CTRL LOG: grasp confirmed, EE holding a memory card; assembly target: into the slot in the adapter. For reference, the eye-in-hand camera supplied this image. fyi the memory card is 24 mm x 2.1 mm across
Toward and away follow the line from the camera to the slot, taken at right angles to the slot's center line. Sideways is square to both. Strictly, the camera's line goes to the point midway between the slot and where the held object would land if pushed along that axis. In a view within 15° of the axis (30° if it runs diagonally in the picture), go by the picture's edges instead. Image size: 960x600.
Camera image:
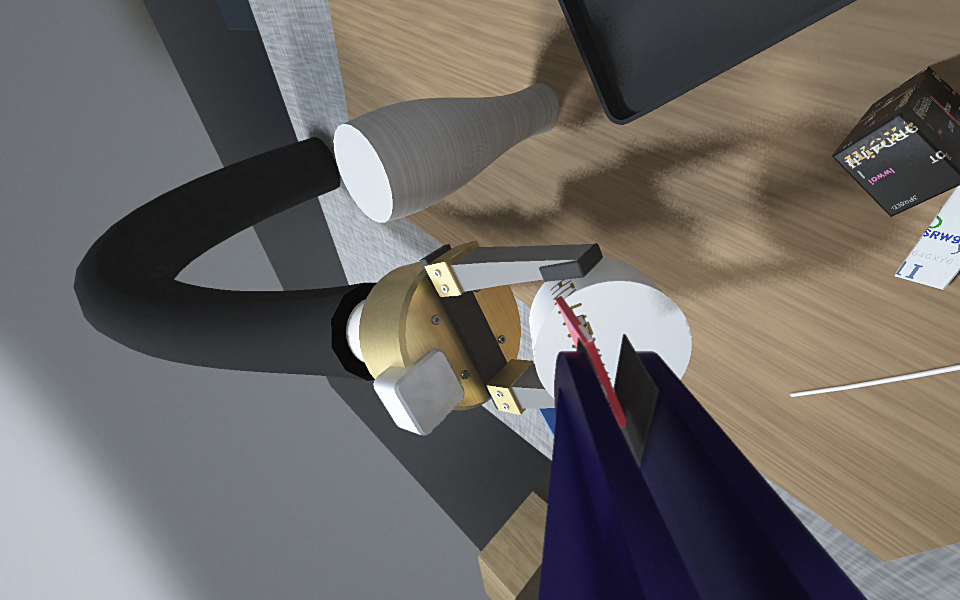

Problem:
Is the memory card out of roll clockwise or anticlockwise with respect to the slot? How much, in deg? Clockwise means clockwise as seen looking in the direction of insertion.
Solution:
1° anticlockwise

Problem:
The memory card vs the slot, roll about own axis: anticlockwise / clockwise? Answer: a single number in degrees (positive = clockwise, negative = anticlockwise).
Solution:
-1

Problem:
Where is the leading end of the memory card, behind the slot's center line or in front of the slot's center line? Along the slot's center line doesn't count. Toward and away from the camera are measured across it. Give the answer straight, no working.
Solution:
in front

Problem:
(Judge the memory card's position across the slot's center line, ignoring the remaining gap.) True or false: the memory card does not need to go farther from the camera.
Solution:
False

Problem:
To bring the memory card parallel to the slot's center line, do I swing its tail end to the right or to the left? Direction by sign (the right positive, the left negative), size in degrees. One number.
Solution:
-5

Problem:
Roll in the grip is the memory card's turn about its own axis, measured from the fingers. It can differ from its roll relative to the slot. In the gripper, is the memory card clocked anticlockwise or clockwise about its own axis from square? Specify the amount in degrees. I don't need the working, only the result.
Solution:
25° anticlockwise

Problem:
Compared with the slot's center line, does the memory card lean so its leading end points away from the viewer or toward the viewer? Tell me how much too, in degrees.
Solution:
1° away

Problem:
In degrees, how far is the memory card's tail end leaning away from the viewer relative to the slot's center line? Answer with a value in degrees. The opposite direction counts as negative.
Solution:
-1
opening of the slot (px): (591, 345)
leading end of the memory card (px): (572, 331)
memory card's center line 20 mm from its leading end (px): (591, 361)
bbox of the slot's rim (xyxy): [576, 314, 606, 375]
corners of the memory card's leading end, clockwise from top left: (554, 298), (561, 295), (589, 362), (583, 364)
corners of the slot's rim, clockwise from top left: (576, 316), (583, 314), (606, 372), (599, 375)
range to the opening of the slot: 14.1 cm
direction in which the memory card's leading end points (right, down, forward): [-0.02, -0.29, 0.96]
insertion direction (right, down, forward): [0.05, -0.35, 0.94]
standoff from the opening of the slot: 13 mm
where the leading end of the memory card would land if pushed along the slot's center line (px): (566, 314)
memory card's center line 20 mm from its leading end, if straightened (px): (585, 365)
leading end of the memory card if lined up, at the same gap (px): (600, 365)
